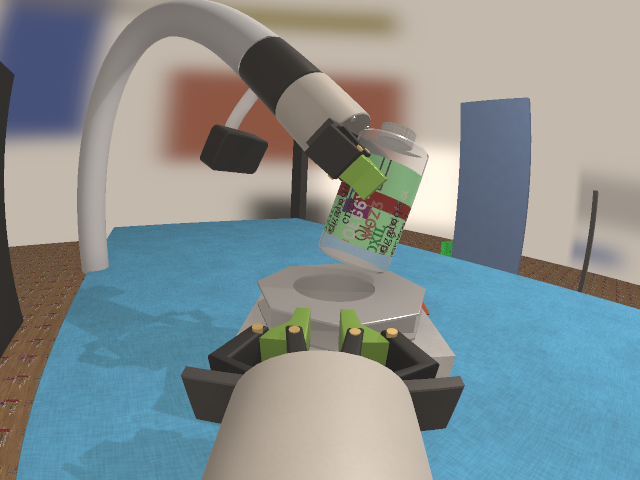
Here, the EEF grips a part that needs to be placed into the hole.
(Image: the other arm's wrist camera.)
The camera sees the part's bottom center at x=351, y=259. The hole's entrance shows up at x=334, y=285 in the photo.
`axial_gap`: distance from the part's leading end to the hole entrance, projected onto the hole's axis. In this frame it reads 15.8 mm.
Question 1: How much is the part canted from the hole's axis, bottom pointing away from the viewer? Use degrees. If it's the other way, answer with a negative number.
-5

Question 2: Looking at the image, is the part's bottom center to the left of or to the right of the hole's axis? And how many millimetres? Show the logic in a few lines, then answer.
Bottom at x=351, y=259, hole at x=334, y=285
Gap along the axis ≈ 15.8 mm
Pushed straight in, it lands at x=350, y=278
Its miss has a component of 15.5 px to the right
Scale that way ≈ 1.3 px/mm
Offset = 15.5 / 1.3 = 11.9 mm
So: 11.9 mm right

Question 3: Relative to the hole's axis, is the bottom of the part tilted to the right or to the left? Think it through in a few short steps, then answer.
Bottom at x=351, y=259
50 mm back along its center line: x=374, y=200
If it were straight, that would be at x=355, y=196
The difference has a component of 19.1 px to the right
At about 1.3 px/mm, that's 19.1 / 1.3 = 14.7 mm
Its rear end leans asin(14.7 / 50) = 17° that way, so its bottom points to the left
So: left

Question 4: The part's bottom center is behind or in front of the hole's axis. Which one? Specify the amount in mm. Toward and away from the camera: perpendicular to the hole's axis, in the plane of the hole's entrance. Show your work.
Bottom at x=351, y=259, hole at x=334, y=285
Gap along the axis ≈ 15.8 mm
Pushed straight in, it lands at x=350, y=278
Its miss has a component of 8.2 px away from the viewer
Scale that way ≈ 0.42 px/mm
Offset = 8.2 / 0.42 = 19.5 mm
So: 19.5 mm behind

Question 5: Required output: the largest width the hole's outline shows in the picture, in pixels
82

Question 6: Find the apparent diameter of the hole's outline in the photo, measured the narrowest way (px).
28

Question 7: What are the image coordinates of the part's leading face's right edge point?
x=383, y=271

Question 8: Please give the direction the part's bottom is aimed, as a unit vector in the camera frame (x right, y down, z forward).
[-0.34, 0.93, 0.13]

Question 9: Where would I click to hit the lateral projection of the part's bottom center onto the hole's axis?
x=335, y=265
